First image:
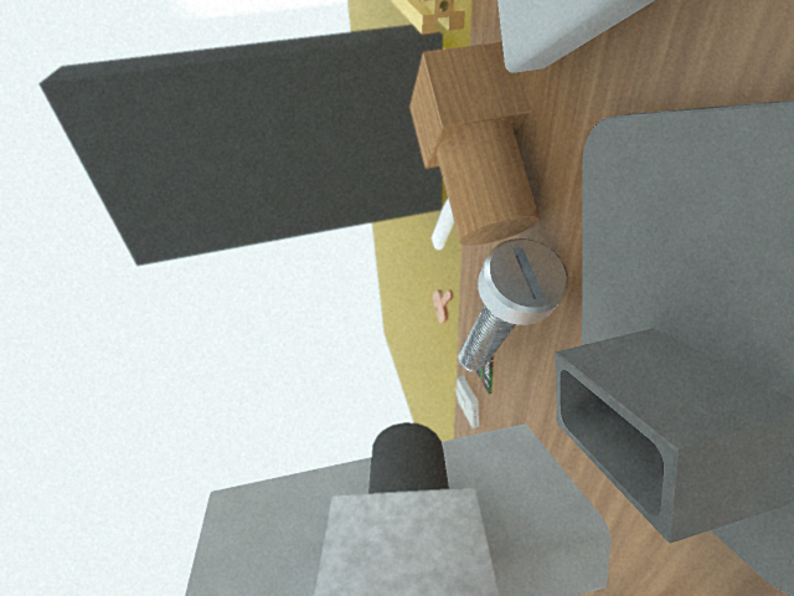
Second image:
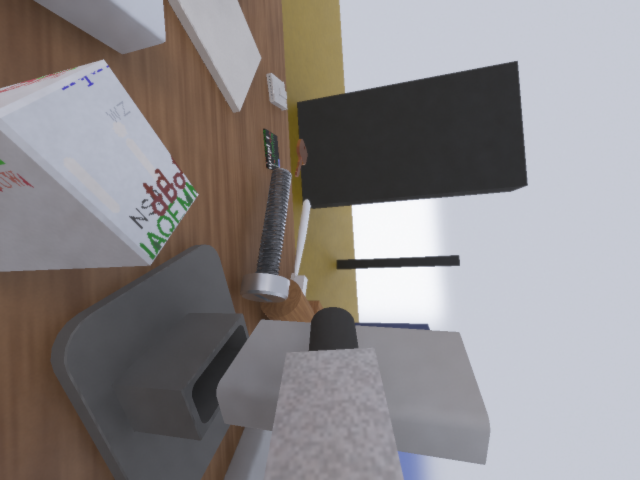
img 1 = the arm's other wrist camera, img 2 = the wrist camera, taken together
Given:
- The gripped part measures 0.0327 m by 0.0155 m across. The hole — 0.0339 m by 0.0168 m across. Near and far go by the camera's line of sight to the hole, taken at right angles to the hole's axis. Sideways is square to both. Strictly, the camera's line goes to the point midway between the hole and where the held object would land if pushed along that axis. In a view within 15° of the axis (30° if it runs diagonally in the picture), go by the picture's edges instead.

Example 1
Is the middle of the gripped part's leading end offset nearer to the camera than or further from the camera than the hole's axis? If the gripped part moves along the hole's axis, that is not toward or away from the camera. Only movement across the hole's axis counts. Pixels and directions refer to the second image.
Nearer
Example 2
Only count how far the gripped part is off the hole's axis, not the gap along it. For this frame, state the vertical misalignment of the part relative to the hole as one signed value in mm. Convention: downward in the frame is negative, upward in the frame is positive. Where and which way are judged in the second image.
+1.5 mm
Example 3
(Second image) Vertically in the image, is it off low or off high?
High
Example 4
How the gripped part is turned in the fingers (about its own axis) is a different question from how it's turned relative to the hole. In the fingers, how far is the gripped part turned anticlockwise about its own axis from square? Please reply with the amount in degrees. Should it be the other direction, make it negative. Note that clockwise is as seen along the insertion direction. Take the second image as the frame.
-0.3
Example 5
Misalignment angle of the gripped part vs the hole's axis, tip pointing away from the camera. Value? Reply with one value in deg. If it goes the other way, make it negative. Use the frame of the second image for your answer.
-2.5
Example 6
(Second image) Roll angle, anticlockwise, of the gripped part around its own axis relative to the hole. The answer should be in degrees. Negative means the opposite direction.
0.0
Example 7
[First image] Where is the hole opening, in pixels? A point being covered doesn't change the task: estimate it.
x=603, y=434
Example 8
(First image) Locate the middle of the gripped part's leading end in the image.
x=558, y=495
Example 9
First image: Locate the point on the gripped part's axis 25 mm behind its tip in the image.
x=442, y=523
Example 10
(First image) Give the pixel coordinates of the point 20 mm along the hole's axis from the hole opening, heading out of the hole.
x=517, y=458
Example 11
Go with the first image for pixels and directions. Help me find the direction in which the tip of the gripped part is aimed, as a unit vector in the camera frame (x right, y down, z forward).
[0.97, -0.15, 0.17]
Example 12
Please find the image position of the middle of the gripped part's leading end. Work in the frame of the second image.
x=246, y=365
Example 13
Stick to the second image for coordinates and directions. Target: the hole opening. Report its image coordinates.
x=225, y=368
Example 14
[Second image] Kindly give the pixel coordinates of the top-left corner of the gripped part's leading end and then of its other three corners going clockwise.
x=263, y=316, x=269, y=348, x=225, y=428, x=214, y=388
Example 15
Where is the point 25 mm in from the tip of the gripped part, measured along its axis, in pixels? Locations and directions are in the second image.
x=317, y=372
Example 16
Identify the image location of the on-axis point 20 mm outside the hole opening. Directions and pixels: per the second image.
x=273, y=371
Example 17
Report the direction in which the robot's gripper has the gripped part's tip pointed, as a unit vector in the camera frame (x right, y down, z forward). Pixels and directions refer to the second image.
[-0.97, 0.01, 0.23]
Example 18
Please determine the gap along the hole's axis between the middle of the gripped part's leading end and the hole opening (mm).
13.7 mm
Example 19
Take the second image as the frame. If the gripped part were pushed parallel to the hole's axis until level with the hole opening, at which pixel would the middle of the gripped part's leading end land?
x=212, y=363
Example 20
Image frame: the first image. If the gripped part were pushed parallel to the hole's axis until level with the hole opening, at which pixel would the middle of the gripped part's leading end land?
x=617, y=477
